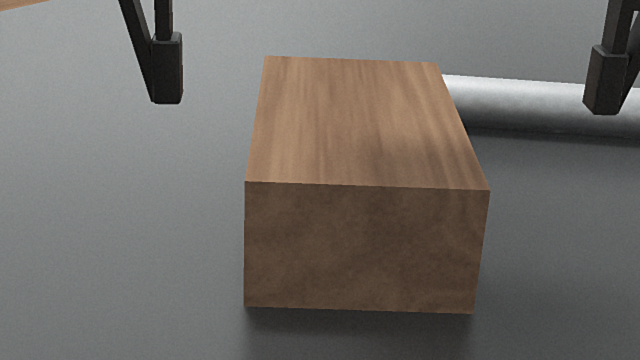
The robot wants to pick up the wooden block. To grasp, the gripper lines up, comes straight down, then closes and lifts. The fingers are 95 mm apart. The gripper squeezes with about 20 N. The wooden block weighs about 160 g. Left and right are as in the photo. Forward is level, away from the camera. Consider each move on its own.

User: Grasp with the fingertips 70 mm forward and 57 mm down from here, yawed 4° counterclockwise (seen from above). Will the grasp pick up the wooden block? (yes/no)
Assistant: yes

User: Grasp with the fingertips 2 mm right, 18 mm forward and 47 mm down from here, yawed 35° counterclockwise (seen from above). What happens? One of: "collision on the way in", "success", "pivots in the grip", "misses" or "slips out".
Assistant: slips out

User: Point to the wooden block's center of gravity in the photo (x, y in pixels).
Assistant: (354, 166)

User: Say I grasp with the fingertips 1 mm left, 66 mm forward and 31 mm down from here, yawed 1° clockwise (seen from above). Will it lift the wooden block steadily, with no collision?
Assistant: Yes

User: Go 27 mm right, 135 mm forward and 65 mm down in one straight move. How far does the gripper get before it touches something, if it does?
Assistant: About 75 mm

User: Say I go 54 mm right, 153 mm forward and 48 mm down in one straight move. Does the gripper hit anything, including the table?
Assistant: Yes.

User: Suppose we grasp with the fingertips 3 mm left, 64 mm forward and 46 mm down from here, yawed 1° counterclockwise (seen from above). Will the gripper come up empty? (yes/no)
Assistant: no

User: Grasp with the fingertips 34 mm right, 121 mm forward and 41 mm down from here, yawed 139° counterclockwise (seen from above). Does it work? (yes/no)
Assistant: no

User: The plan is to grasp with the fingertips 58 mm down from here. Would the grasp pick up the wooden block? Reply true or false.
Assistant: false

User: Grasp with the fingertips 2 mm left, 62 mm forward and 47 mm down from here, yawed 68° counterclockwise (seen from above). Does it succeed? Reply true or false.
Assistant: false

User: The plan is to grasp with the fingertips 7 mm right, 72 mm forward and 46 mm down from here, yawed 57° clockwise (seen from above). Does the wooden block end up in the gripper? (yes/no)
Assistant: no

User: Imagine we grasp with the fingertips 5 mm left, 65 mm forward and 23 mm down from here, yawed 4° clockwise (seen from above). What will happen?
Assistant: The fingers miss it, and close on air.

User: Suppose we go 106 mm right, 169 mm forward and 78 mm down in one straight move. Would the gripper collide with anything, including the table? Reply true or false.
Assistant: true
